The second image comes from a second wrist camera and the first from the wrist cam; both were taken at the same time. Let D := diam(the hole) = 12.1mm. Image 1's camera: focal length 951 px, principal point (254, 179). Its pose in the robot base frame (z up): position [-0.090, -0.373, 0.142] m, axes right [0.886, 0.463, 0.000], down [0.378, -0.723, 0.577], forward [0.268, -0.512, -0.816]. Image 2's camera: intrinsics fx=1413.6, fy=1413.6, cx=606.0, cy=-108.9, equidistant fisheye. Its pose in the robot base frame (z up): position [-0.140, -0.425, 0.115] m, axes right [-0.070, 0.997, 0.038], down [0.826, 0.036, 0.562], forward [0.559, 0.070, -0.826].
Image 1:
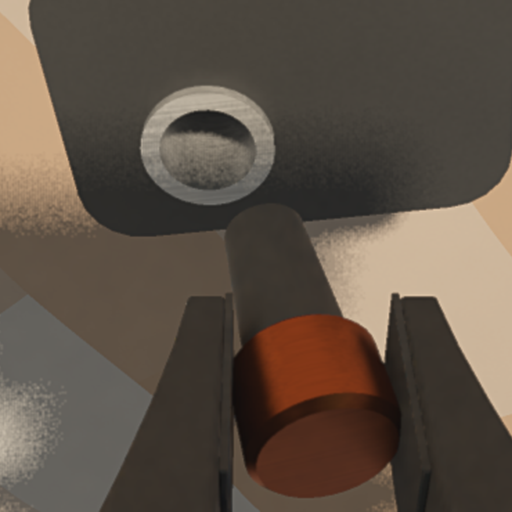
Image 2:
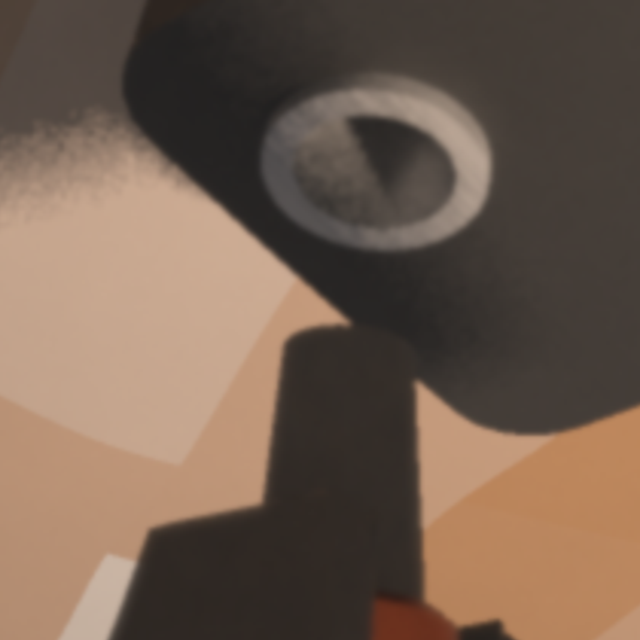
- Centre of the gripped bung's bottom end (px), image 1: (264, 234)
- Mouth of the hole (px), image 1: (207, 151)
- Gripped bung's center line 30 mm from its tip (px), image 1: (324, 442)
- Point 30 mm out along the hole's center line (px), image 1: (195, 317)
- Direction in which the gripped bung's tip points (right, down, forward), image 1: [-0.19, -0.62, 0.76]
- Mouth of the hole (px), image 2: (374, 174)
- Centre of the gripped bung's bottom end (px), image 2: (348, 353)
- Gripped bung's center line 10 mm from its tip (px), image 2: (343, 480)
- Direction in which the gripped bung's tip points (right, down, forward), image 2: [-0.05, -0.71, 0.70]
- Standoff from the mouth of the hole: 10.0 mm
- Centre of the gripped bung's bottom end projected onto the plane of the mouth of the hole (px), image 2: (360, 251)
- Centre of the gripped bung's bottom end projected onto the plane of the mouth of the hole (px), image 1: (263, 185)

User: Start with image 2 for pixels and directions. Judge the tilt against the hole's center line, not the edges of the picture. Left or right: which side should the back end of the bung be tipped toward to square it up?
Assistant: Left

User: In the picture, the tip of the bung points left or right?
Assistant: left

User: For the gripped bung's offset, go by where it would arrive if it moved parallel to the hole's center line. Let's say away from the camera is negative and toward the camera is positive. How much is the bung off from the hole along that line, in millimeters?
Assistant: -8.8 mm

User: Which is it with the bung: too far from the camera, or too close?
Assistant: Too far from the camera, 8.8 mm.

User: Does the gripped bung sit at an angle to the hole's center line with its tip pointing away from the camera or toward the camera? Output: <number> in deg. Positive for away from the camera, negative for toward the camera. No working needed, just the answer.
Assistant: -11

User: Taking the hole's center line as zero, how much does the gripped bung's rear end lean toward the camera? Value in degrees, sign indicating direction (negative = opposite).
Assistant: -11

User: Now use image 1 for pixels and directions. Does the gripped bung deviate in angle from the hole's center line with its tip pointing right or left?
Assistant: Left

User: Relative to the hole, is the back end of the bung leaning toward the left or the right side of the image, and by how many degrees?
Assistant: Toward the right side, 11 degrees

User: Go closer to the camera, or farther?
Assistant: Closer.
